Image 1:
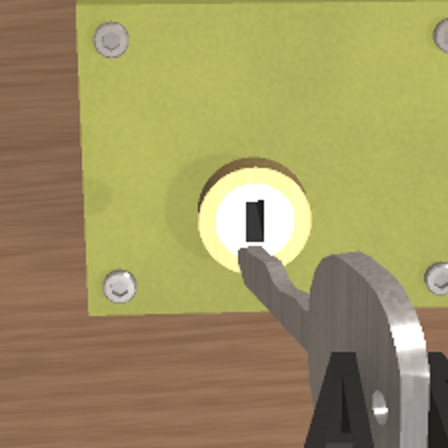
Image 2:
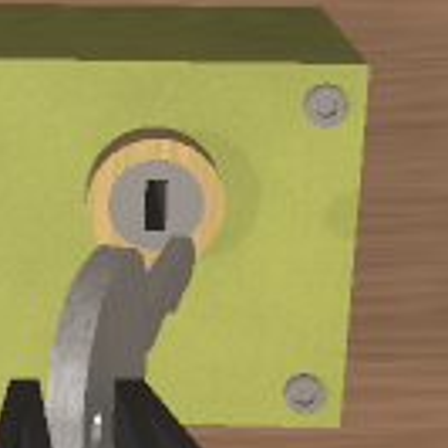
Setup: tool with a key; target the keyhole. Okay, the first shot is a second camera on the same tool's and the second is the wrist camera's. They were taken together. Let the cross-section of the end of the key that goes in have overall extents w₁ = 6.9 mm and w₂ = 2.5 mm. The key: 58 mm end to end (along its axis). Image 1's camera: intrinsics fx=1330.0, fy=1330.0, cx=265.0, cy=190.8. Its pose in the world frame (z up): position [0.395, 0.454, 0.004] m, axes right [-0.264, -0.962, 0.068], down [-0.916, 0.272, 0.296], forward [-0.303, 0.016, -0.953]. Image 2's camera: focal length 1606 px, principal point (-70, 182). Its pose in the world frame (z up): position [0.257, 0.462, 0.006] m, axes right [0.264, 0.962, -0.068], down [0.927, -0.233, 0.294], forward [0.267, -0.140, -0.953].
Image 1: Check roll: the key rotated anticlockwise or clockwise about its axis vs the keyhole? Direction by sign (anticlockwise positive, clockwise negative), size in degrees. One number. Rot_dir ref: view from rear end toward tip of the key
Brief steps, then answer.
Across its tip, its midline runs from (237, 255) to (253, 254)
Matched to the keyhole, that would run from (237, 255) to (253, 254)
So it's rolled about 0°
=> 0
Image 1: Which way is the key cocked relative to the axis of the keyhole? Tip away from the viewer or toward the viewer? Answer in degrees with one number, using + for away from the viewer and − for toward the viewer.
-3
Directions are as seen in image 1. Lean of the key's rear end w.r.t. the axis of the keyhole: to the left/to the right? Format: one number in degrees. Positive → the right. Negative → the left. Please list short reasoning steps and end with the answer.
Tip at (245, 255)
50 mm back along its center line: (384, 395)
If it were straight, that would be at (269, 404)
The difference has a component of 115.6 px to the right
At about 8.67 px/mm, that's 115.6 / 8.67 = 13.3 mm
Its rear end leans asin(13.3 / 50) = 15° that way, so its tip points to the left
=> 15
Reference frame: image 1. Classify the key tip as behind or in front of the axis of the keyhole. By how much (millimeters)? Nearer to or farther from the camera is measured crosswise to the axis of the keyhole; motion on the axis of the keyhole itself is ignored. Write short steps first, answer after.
Image 1: tip at (245, 255), keyhole at (255, 221)
Image 2: tip at (185, 255), keyhole at (155, 205)
Let g be the gap along the axis, d the offset away from image 1's camera, and s the offset to the right in image 1
s ≈ -2.3 mm
In image 1 it looks 4.7 mm out along the axis: 0.32 g + 0.95 d + 0.02 s = 4.7
In image 2 it looks 6.8 mm out along the axis: 0.31 g - 0.95 d - 0.08 s = 6.8
Solving: g = 18.0 mm, d = -1.1 mm
=> 1.1 mm in front
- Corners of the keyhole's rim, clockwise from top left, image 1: (246, 200), (263, 200), (263, 242), (246, 242)
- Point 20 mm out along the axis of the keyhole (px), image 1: (263, 264)
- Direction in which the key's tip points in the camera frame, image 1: [-0.34, -0.28, 0.90]
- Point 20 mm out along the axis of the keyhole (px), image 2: (166, 255)
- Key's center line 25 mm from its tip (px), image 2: (141, 326)
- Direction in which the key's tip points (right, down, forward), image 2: [0.34, -0.27, 0.90]
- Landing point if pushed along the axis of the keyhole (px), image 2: (174, 210)
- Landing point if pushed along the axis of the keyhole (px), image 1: (239, 217)
